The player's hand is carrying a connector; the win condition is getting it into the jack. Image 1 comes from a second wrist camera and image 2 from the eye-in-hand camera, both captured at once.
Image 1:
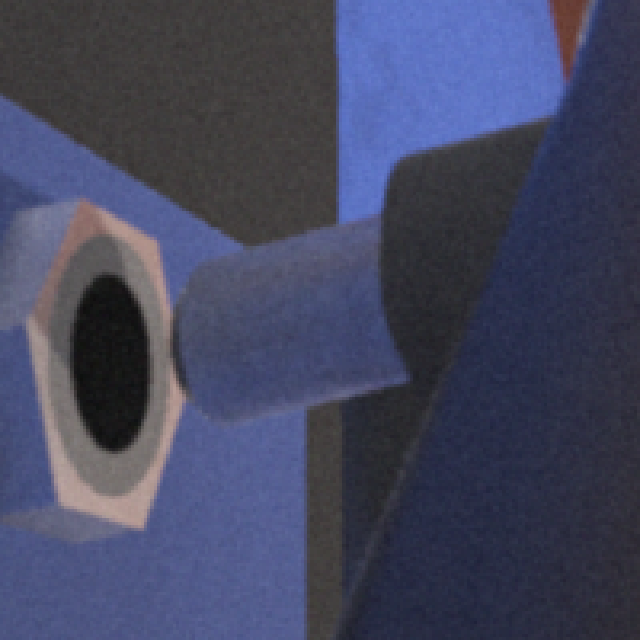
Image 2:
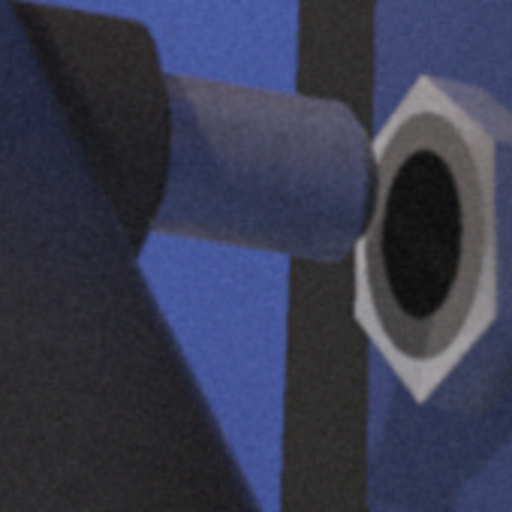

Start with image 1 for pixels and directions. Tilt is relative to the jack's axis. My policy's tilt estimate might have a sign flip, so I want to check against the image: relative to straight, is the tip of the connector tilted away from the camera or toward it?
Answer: The tip is tilted away from the camera.

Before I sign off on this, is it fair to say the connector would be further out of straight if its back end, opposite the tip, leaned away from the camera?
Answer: No

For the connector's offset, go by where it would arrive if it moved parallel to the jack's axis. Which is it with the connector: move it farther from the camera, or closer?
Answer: Move it closer to the camera, 1.9 mm.

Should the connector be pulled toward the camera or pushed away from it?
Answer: pulled

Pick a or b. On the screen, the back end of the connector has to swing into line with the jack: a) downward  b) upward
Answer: a
